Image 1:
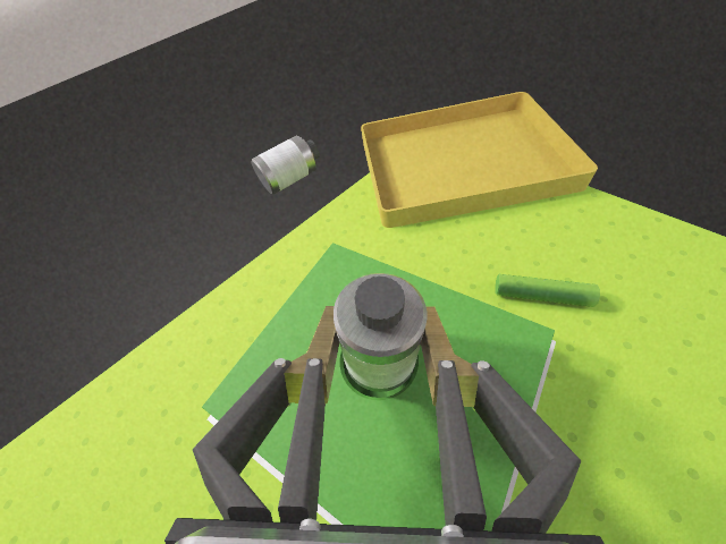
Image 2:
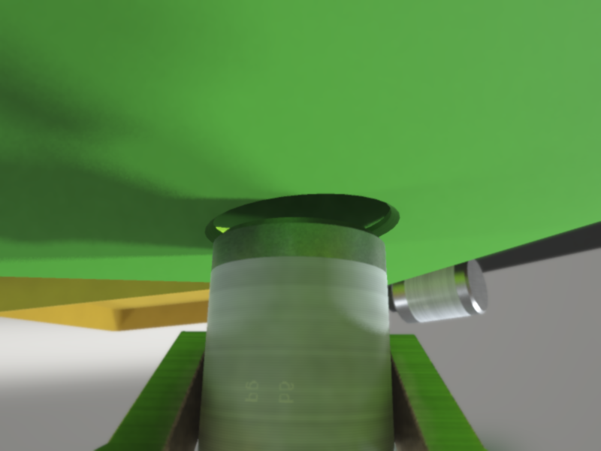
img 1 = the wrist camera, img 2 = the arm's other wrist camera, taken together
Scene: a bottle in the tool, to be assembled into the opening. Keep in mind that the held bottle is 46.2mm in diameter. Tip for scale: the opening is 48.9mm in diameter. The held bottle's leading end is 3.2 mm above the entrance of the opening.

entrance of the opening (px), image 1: (378, 358)
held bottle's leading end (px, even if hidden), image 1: (379, 356)
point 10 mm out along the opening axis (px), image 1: (377, 353)
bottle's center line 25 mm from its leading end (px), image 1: (379, 341)
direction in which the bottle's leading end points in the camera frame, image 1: [0.05, 0.58, 0.81]
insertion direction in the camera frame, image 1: [0.14, 0.57, 0.81]
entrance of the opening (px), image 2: (302, 230)
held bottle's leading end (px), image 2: (299, 242)
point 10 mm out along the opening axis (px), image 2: (305, 265)
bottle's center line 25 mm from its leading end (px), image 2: (298, 335)
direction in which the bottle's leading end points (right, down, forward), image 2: [0.01, -0.95, 0.31]
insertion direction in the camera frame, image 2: [-0.08, -0.95, 0.31]
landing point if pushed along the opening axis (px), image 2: (298, 231)
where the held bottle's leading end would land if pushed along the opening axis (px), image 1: (380, 358)
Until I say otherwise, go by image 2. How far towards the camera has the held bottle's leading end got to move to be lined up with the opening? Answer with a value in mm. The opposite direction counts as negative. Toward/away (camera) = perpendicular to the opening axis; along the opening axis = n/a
0.3
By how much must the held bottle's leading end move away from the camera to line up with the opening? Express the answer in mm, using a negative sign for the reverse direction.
-0.3
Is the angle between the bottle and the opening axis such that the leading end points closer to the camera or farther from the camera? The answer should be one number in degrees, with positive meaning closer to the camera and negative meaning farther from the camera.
0
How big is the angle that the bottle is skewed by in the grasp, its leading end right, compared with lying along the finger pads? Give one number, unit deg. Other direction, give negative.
0
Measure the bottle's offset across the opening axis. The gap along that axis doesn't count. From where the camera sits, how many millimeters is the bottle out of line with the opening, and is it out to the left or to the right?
1.2 mm, to the left
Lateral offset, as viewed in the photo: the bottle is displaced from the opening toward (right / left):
Left
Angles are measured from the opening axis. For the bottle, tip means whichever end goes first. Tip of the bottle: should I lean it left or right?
Left.
